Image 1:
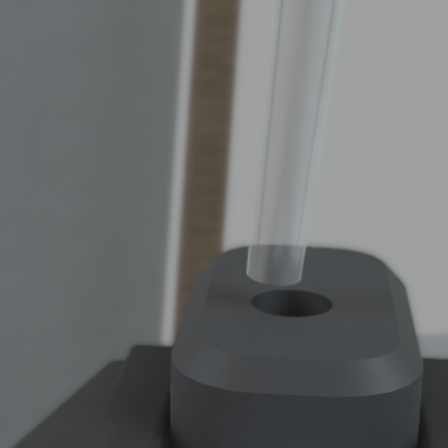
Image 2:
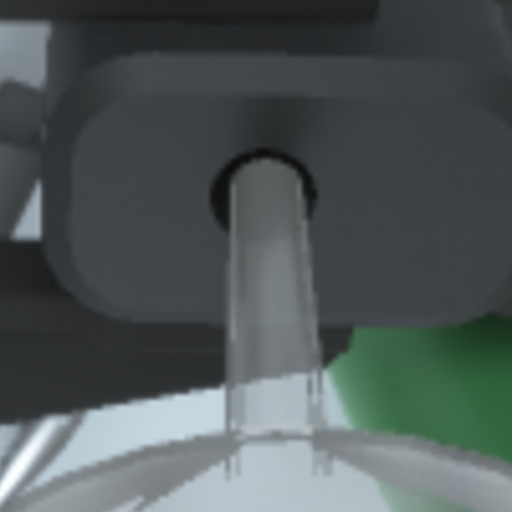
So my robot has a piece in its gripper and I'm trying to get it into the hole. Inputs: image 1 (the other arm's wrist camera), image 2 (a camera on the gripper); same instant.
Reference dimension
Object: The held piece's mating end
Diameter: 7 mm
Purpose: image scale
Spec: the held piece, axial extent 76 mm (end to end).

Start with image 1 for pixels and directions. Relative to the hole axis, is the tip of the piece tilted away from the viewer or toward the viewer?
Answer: away

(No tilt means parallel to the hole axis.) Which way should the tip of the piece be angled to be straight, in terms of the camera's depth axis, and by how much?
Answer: Toward the camera, 2°

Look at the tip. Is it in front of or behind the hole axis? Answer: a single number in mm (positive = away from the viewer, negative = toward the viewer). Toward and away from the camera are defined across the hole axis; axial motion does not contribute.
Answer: 0

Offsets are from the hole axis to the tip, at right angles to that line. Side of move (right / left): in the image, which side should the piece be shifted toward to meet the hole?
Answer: Right

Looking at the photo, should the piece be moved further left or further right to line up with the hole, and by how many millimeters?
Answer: Further right, 2 mm

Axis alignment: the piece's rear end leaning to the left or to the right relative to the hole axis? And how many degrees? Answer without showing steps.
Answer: 5° right

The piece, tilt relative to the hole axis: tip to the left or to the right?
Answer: left
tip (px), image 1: (273, 275)
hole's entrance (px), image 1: (291, 302)
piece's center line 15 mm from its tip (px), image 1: (291, 133)
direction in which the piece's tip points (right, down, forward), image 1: [-0.13, 0.95, 0.29]
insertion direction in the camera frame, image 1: [-0.05, 0.97, 0.26]
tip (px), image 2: (266, 190)
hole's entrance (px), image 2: (263, 197)
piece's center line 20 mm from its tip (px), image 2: (272, 333)
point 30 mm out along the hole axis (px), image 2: (289, 390)
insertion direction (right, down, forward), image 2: [-0.04, -0.65, 0.76]
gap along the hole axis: 3 mm
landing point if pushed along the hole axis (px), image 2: (264, 174)
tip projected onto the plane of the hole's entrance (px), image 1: (272, 302)

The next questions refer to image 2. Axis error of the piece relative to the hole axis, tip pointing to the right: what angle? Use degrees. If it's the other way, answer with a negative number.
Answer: 3

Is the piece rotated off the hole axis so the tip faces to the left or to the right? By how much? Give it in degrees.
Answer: 3° right
